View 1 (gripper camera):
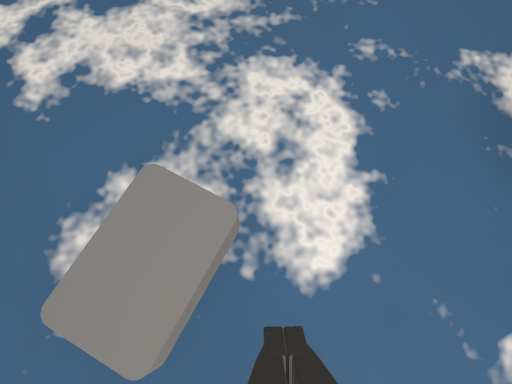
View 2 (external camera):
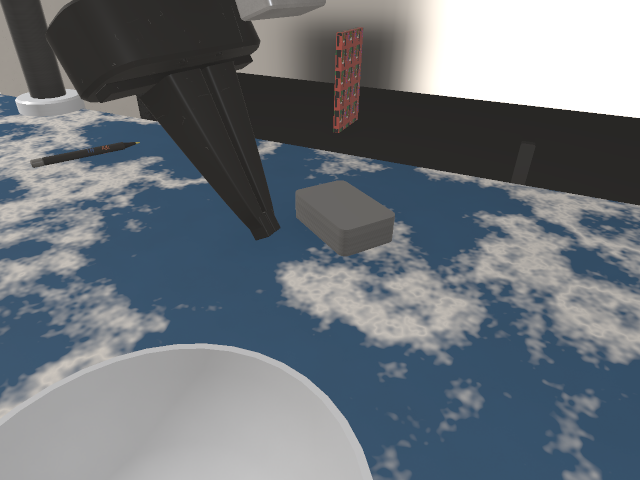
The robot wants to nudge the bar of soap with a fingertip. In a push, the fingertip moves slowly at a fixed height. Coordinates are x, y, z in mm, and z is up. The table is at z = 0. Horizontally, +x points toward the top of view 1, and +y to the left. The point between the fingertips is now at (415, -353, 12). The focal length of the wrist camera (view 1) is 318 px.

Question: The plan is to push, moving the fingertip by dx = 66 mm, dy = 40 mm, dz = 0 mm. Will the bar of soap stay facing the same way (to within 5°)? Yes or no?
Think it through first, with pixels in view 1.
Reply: The push goes from (282, 342) to (197, 196).
In view 1, it goes mostly up.
The center of mass is at (152, 263).
The push's line passes right of the center of mass.
Pushing up, right of the center of mass, turns it counterclockwise.
Answer: No

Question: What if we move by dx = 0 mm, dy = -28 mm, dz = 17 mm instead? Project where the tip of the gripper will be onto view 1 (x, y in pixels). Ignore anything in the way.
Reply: (360, 347)

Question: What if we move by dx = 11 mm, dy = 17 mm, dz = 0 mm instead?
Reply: (243, 314)
